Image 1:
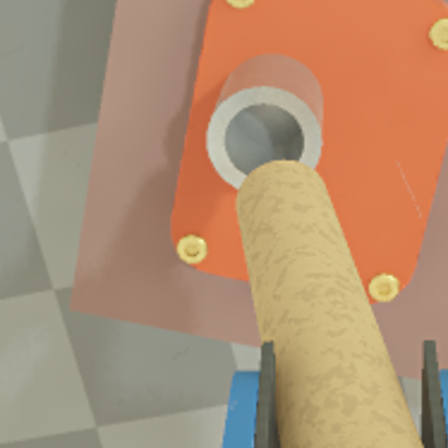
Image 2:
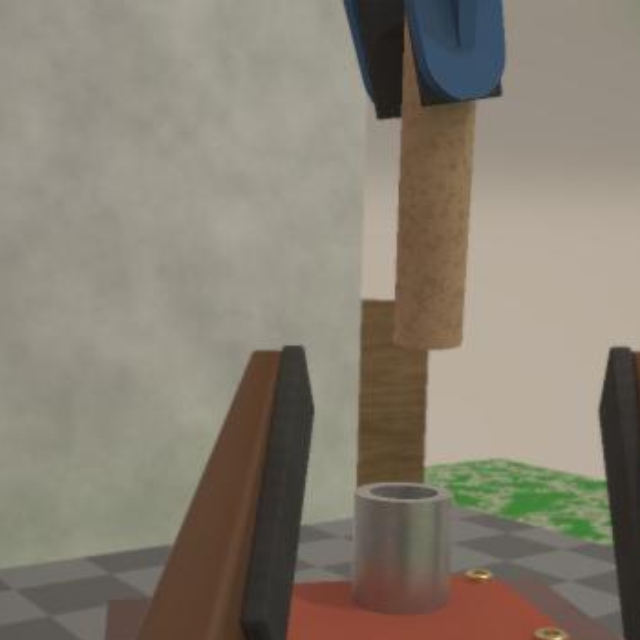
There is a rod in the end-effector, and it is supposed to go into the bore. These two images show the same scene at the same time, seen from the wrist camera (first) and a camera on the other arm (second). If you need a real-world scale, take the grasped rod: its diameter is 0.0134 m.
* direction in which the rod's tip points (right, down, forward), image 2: [-0.05, 0.94, 0.33]
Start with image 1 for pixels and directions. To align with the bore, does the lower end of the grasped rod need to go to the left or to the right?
left
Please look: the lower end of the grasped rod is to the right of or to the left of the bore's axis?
right
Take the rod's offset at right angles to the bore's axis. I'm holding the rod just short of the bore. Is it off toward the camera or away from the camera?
It's off toward the camera.
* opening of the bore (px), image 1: (264, 141)
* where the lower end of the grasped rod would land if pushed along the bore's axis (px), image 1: (290, 132)
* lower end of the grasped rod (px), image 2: (427, 341)
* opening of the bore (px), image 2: (403, 491)
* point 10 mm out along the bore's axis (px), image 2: (405, 443)
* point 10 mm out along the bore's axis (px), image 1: (260, 162)
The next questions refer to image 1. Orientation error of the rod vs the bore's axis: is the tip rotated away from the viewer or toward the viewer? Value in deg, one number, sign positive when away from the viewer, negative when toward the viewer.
-3
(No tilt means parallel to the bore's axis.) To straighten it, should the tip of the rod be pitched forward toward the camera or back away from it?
The tip should be pitched back away from the camera.
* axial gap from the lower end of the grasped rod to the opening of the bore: 30.8 mm
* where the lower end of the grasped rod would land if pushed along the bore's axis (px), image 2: (422, 495)
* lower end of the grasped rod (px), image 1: (281, 201)
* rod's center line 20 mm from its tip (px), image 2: (432, 238)
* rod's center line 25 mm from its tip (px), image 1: (308, 295)
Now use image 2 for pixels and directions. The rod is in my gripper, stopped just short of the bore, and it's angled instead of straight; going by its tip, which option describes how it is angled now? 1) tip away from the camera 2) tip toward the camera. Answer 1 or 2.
1
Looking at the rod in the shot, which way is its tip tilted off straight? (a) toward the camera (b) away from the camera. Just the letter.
b
